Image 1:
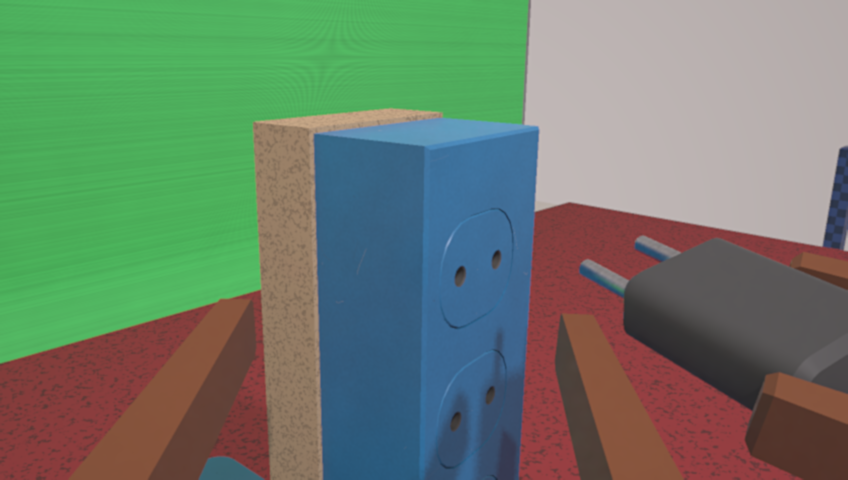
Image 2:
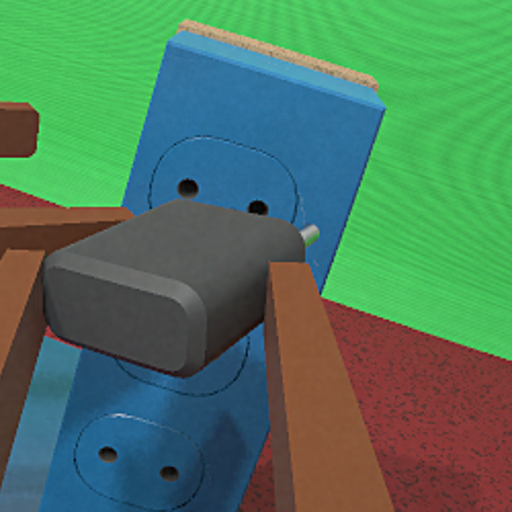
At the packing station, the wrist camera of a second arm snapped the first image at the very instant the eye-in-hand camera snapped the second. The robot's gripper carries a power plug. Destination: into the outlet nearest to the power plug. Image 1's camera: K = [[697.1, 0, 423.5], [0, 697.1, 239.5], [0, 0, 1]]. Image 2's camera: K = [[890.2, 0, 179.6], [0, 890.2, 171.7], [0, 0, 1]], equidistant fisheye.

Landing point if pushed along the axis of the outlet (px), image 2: (273,188)
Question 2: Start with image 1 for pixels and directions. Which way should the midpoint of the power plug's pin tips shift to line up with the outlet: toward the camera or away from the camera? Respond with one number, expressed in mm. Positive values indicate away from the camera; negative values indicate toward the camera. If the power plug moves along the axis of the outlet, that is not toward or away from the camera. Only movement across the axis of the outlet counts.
-8.8
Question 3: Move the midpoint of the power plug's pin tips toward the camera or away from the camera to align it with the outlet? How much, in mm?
Toward, 8.8 mm
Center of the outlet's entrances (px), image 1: (479,267)
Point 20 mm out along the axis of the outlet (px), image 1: (546,282)
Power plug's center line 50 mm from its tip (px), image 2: (150,295)
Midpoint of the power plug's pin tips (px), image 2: (272,224)
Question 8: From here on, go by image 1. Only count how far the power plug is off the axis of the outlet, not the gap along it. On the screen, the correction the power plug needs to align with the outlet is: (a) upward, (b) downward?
(b) downward
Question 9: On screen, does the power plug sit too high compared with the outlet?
Yes
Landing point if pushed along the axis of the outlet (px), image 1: (501,234)
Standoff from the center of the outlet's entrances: 32.5 mm
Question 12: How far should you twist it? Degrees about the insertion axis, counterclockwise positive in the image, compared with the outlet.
-13
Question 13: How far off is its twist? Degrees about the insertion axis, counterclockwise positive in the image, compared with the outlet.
+13
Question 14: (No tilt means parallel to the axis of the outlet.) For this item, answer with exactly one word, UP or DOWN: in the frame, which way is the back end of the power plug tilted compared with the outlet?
DOWN
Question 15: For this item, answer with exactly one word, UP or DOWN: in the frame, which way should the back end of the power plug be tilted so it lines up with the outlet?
UP
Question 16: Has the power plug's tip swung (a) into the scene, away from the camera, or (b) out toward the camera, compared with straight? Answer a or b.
a
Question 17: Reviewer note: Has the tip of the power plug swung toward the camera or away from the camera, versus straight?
The tip has swung 20° away from the camera.
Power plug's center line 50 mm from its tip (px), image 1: (792,345)
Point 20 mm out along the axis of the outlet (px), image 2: (217,221)
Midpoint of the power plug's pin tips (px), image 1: (612,254)
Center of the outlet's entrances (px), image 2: (222,200)
